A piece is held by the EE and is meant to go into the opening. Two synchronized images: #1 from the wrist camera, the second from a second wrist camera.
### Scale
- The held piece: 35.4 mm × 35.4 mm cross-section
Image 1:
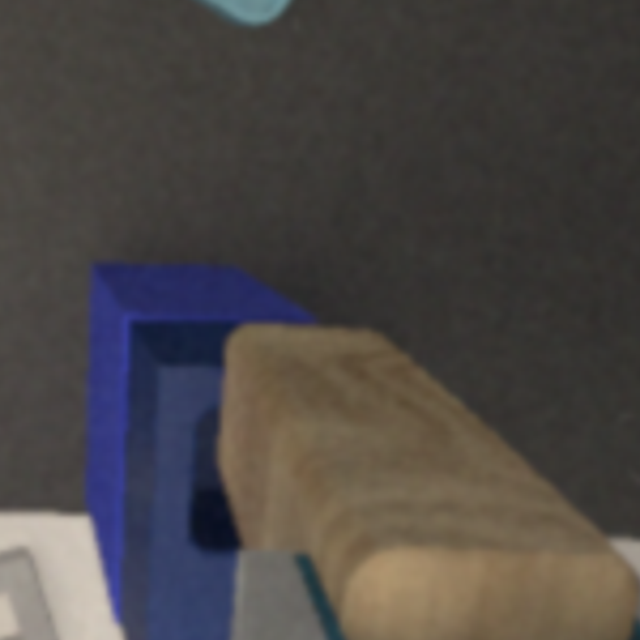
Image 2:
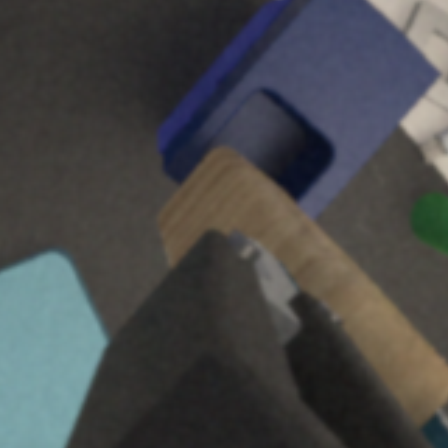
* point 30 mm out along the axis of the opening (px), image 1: [306, 533]
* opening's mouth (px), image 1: [270, 482]
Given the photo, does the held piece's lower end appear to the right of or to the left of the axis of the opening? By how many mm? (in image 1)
2.7 mm right
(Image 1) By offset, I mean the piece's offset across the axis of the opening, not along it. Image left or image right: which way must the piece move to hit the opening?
Image left
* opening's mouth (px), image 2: [268, 156]
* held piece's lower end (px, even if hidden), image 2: [226, 213]
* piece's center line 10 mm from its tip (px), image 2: [232, 222]
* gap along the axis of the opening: 15.2 mm
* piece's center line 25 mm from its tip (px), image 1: [328, 443]
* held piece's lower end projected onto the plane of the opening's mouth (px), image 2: [222, 203]
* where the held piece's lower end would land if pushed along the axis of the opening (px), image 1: [285, 387]
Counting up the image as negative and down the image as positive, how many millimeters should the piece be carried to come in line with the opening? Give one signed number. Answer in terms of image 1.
+23.1 mm
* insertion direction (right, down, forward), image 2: [0.03, -0.41, 0.91]
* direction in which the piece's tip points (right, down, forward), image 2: [-0.06, -0.46, 0.88]
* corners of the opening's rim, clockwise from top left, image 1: [198, 406], [351, 409], [334, 551], [189, 554]
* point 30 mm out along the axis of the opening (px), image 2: [284, 170]
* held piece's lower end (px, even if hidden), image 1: [304, 406]
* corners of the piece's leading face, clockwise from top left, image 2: [221, 142], [296, 206], [230, 279], [154, 221]
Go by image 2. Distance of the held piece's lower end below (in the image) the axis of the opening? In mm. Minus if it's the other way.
17.3
